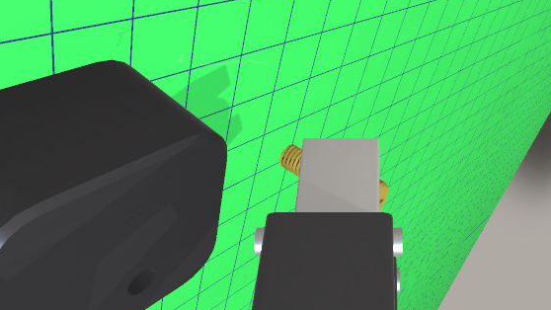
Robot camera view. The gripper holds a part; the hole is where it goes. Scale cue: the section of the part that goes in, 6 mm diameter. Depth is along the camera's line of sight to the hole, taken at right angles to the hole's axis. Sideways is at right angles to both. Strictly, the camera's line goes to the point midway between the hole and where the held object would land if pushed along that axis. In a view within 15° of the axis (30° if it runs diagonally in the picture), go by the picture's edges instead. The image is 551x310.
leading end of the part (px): (287, 155)
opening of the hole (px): (141, 282)
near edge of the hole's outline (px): (133, 279)
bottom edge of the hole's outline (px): (129, 295)
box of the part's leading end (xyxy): [279, 143, 295, 166]
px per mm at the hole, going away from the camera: 2.7
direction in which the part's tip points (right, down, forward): [-0.83, -0.46, 0.33]
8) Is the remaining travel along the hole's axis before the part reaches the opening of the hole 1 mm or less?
yes
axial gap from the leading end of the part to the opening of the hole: 0.4 mm
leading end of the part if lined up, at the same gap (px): (142, 283)
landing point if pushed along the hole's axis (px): (286, 154)
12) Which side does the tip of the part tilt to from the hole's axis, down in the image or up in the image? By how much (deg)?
down, 6°
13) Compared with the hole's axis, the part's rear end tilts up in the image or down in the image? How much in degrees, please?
up, 6°
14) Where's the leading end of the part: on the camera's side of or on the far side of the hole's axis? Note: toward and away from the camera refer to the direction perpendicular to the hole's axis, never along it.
far side
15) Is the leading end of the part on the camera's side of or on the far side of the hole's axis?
far side
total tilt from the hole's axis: 6°
